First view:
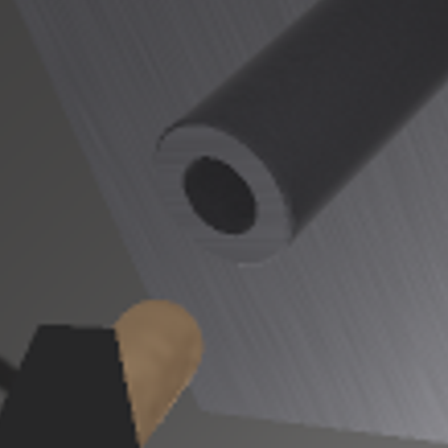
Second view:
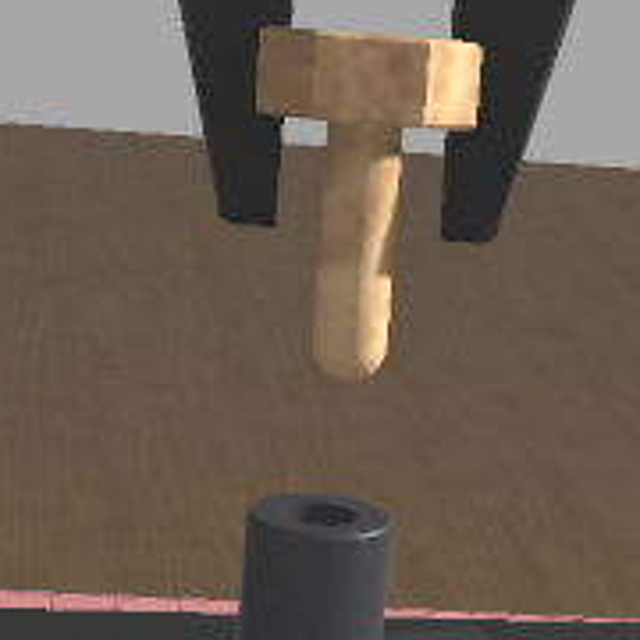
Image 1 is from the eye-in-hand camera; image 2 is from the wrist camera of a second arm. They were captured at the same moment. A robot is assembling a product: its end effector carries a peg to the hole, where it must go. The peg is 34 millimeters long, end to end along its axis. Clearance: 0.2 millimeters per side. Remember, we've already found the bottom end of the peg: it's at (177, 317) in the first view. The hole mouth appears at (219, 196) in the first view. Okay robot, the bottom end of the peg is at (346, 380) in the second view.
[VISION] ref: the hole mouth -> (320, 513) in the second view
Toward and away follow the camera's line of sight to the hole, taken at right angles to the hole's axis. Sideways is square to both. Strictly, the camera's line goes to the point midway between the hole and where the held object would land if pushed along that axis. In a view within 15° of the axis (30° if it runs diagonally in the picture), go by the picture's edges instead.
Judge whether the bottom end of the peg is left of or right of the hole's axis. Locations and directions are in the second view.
Right

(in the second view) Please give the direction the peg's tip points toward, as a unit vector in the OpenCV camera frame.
[-0.08, 0.98, 0.20]

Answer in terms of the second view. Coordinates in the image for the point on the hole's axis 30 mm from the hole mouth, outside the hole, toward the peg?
(345, 219)

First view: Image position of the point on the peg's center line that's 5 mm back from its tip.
(149, 356)

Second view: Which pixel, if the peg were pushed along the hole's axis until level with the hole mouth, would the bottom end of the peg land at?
(336, 501)

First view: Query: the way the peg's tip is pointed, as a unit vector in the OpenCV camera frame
[0.45, -0.69, 0.58]

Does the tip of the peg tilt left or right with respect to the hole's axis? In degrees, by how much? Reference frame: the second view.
Right, 0.9°

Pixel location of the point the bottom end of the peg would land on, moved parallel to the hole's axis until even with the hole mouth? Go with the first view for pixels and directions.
(262, 234)

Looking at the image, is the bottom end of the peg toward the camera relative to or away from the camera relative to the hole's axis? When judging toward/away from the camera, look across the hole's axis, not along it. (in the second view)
Away

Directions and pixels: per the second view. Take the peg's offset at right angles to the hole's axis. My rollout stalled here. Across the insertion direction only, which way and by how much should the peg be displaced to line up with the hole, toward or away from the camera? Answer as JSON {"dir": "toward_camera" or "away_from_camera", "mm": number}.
{"dir": "toward_camera", "mm": 5}

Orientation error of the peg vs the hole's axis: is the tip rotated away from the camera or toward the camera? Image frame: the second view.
Toward

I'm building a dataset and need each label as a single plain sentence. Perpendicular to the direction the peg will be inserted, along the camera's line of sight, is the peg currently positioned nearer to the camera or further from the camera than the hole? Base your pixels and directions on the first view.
It is positioned nearer to the camera.

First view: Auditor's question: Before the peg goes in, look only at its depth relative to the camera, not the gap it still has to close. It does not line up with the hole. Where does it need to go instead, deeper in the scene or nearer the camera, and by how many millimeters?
Deeper in the scene, 1 mm
